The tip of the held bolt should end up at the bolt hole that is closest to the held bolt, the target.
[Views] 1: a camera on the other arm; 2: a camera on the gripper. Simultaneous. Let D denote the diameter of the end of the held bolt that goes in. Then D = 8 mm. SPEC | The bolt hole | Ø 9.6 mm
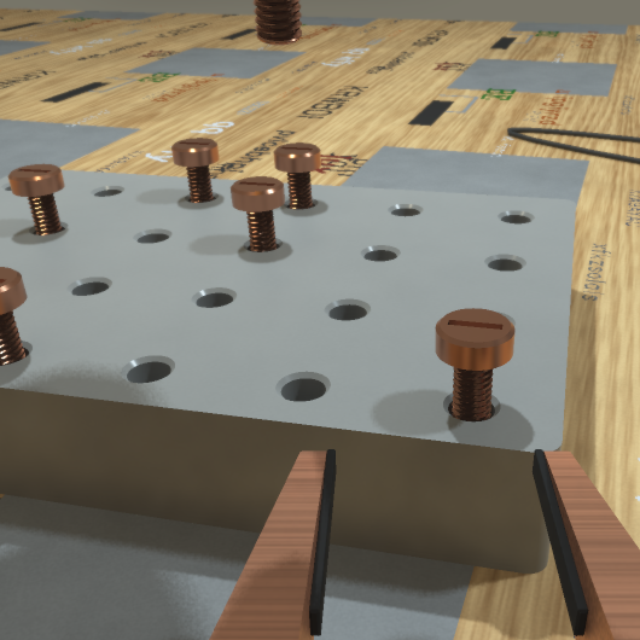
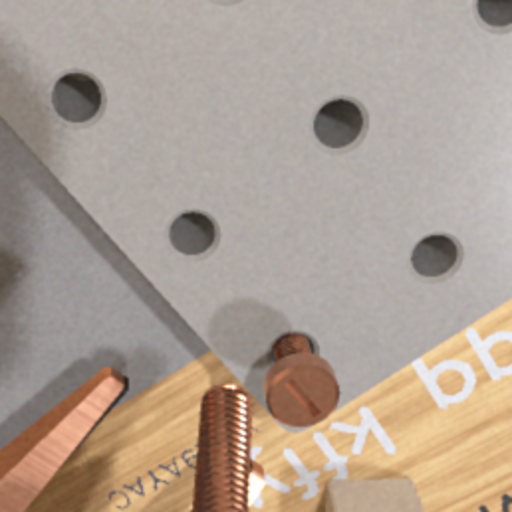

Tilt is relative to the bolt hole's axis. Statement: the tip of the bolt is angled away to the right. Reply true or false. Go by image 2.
true

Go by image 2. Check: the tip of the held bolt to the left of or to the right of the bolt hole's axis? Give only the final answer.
right

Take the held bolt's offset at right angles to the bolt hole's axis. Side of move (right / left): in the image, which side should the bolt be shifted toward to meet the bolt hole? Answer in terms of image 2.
Left

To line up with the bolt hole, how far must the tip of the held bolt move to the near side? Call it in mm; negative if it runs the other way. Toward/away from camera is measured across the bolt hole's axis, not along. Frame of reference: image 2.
-2.5

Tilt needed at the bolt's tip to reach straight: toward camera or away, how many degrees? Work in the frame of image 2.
Away, 11°

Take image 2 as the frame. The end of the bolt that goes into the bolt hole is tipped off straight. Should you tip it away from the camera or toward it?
away
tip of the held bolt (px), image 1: (279, 37)
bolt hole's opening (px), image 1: (303, 386)
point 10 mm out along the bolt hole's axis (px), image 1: (299, 345)
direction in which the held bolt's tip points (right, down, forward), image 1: [-0.03, 0.74, 0.67]
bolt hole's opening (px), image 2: (192, 235)
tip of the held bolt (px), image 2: (226, 401)
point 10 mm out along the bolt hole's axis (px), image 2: (194, 256)
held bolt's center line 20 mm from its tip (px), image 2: (221, 500)
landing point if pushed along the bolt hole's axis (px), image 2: (206, 222)
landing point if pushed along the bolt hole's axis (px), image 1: (306, 376)

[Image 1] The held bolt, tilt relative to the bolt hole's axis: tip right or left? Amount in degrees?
left, 1°

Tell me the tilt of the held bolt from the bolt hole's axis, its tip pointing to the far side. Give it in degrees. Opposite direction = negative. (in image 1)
12

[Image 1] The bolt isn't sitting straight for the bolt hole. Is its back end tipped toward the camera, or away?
Toward
